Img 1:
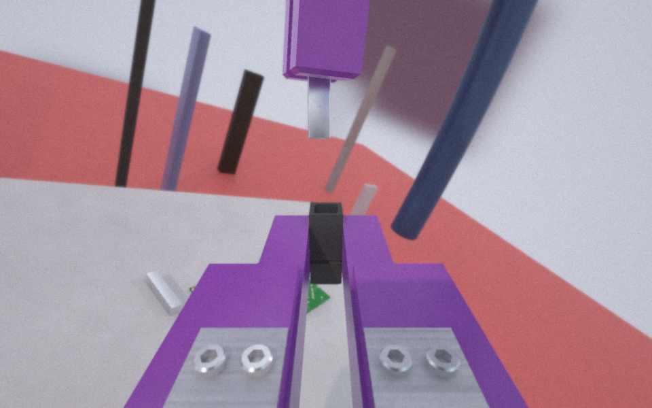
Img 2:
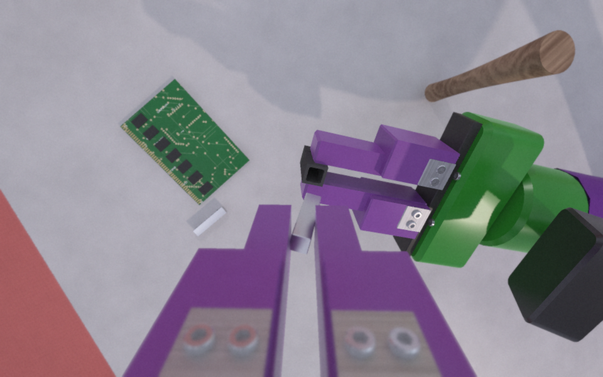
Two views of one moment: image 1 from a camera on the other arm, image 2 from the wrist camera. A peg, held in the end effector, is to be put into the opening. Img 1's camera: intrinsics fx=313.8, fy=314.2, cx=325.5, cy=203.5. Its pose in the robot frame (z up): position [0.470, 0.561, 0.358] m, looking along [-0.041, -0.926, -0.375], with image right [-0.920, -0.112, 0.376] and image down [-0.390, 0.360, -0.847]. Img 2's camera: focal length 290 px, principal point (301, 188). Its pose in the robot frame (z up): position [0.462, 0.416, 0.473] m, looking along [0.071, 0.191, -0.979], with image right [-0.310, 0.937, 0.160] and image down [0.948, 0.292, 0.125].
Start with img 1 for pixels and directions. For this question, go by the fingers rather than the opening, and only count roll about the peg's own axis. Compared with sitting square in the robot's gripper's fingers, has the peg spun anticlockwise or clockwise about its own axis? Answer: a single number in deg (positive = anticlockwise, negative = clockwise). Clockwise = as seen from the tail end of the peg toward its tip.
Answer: -12
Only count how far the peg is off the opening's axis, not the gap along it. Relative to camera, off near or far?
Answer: Far
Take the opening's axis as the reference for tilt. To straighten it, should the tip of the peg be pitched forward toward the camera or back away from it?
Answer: The tip should be pitched back away from the camera.
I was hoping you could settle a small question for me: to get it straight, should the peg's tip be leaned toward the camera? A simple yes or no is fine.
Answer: No
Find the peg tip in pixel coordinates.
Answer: (319, 138)
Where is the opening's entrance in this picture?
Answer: (326, 208)
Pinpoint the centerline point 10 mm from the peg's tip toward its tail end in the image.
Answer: (319, 109)
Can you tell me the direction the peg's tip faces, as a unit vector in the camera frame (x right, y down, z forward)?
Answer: [0.00, 0.99, 0.16]
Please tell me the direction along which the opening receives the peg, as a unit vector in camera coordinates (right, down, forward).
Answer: [0.00, 0.93, 0.37]
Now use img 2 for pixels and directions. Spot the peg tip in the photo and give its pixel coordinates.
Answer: (312, 201)
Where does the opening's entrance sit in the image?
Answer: (315, 175)
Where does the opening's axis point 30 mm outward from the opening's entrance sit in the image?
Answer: (320, 203)
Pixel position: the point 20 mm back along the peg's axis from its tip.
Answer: (305, 222)
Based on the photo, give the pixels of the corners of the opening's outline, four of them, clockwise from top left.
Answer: (309, 167), (324, 170), (320, 183), (305, 180)
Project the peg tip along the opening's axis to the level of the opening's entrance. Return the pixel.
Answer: (308, 178)
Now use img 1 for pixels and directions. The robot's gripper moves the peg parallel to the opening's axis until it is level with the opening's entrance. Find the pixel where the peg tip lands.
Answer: (319, 205)
